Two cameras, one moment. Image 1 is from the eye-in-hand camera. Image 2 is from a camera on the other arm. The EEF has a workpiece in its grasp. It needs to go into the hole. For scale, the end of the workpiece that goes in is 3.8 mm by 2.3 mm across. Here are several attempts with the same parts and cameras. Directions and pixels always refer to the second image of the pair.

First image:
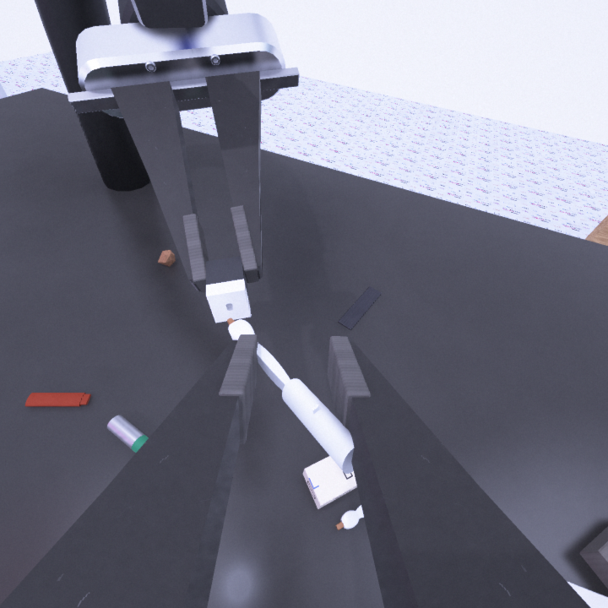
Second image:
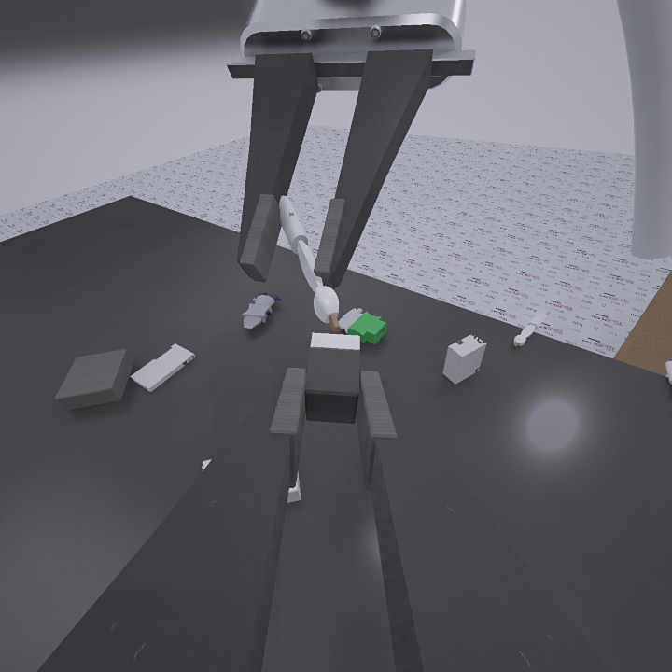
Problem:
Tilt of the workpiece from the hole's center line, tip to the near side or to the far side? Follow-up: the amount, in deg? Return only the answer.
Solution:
11° to the far side
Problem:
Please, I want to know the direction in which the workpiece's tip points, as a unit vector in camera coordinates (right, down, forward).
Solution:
[0.35, 0.81, -0.48]

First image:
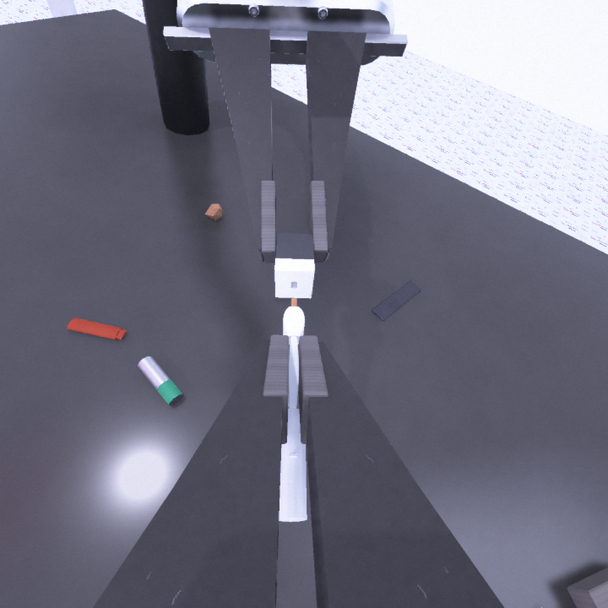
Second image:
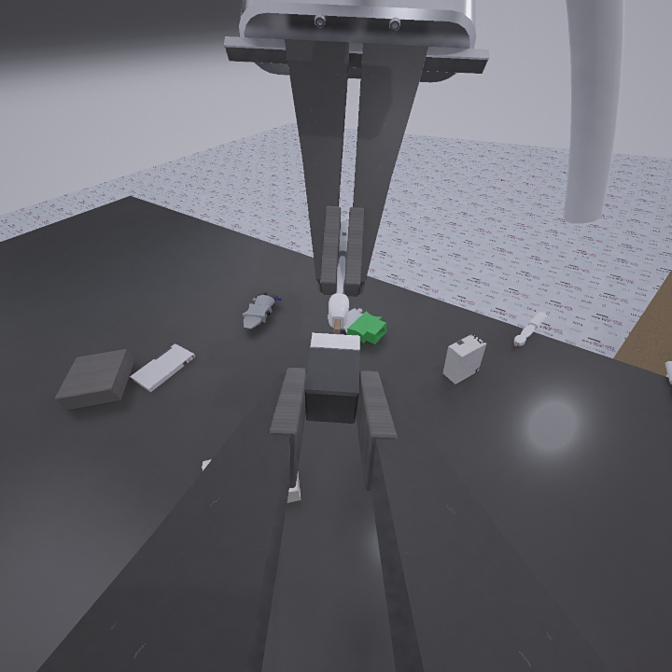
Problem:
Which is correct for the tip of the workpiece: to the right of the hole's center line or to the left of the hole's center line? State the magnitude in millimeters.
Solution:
0.0 mm
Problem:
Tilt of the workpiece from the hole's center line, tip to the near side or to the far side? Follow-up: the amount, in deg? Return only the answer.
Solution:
0°
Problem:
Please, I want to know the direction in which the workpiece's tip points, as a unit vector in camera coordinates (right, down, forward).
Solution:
[-0.06, 0.73, -0.68]

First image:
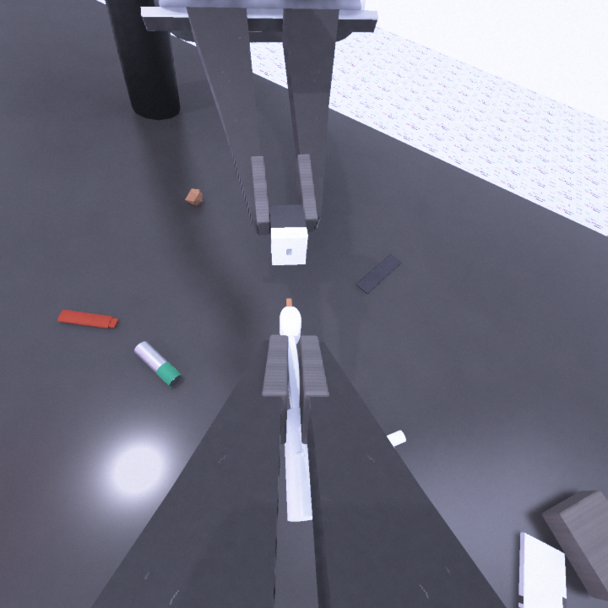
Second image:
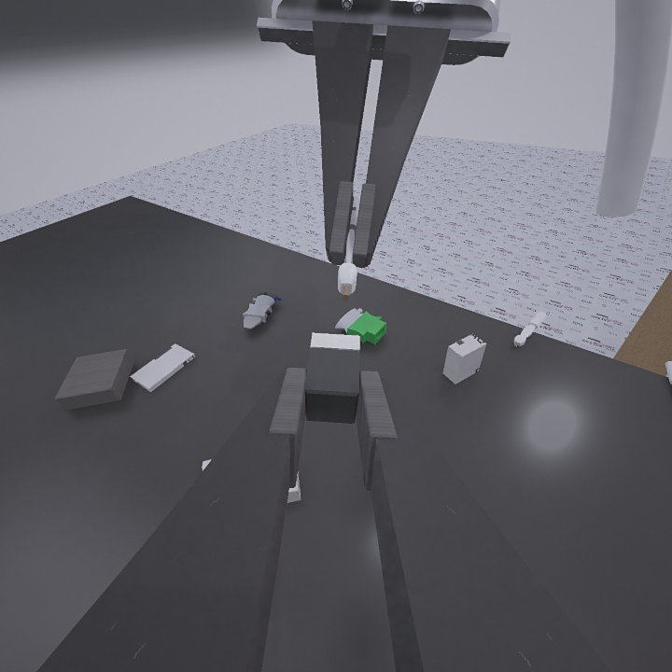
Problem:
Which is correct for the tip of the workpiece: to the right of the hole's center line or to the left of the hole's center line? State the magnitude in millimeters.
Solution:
2.4 mm right
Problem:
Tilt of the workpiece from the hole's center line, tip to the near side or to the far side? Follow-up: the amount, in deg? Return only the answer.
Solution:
3° to the far side
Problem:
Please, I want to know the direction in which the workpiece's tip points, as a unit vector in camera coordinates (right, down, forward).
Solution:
[-0.09, 0.76, -0.64]

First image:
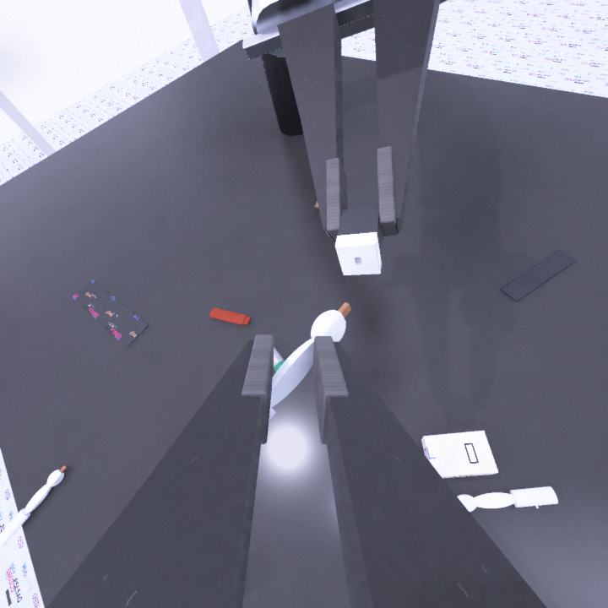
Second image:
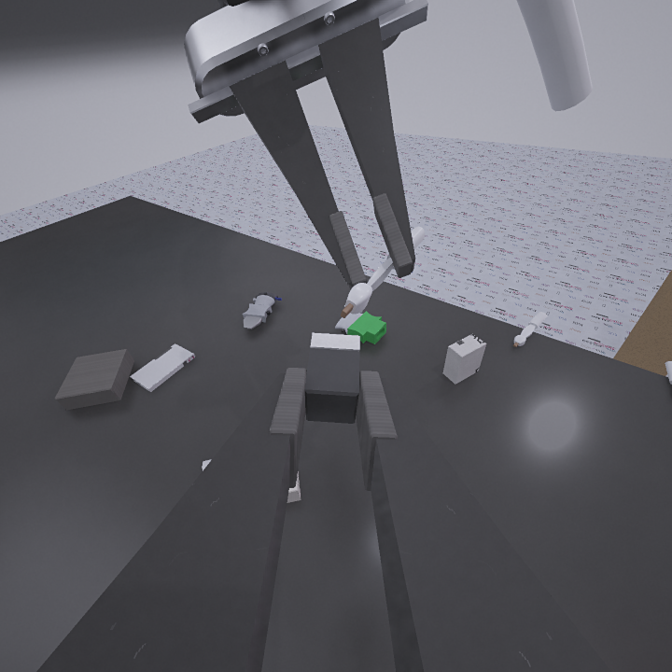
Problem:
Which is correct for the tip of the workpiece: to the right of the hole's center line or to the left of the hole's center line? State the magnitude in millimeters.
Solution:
2.0 mm right
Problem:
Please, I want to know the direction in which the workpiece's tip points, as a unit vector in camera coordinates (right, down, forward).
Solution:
[-0.54, 0.60, -0.59]
